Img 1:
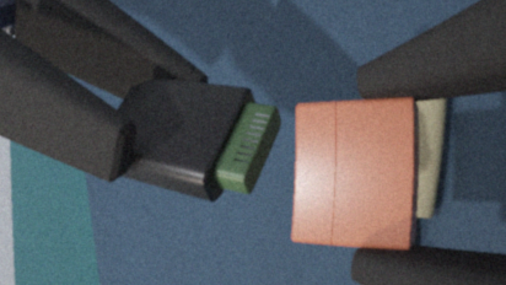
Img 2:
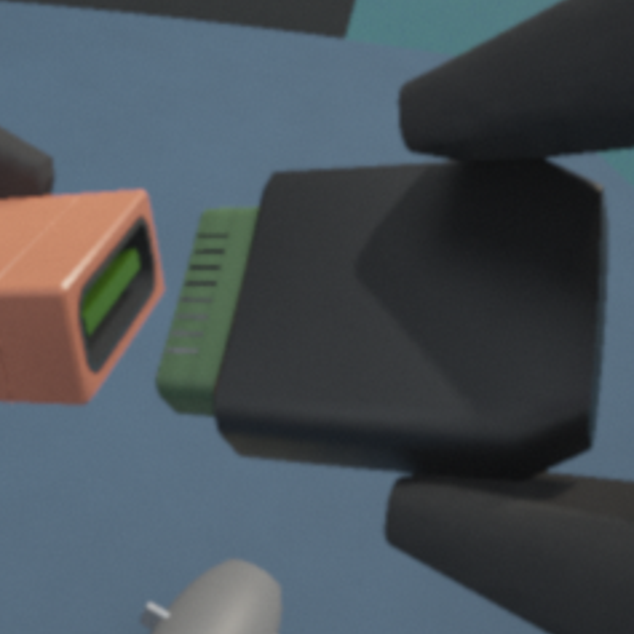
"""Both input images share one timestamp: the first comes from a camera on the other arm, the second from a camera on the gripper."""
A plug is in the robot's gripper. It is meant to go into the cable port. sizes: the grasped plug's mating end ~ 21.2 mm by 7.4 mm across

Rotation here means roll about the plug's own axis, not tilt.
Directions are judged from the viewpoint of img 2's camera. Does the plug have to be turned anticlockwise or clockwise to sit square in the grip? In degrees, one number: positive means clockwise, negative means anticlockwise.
-28
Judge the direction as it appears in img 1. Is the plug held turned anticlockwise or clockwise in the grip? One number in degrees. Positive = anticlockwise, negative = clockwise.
+28
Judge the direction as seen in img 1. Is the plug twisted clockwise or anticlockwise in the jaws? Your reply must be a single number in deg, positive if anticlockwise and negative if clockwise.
+28
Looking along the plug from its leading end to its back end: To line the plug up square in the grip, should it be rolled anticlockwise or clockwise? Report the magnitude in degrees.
28° clockwise
